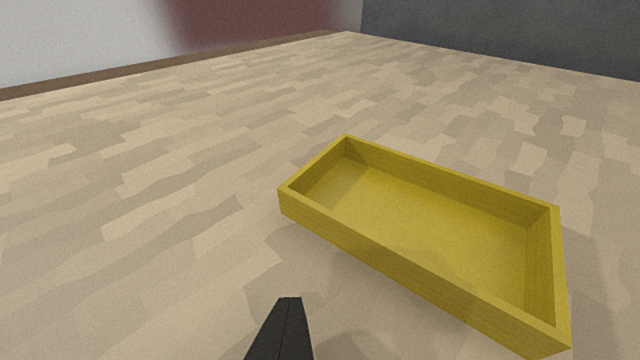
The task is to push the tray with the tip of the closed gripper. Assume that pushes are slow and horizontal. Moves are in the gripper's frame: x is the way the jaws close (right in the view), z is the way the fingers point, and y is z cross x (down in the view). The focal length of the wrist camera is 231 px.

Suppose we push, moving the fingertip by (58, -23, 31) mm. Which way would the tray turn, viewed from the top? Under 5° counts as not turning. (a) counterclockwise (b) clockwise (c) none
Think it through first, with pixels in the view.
The push goes from (291, 313) to (411, 227).
In the view, it goes mostly right.
The center of mass is at (405, 214). Projected to the push's height, it's at (408, 205).
The push's line passes below the center of mass.
Pushing right, below the center of mass, turns it counterclockwise.
Answer: a
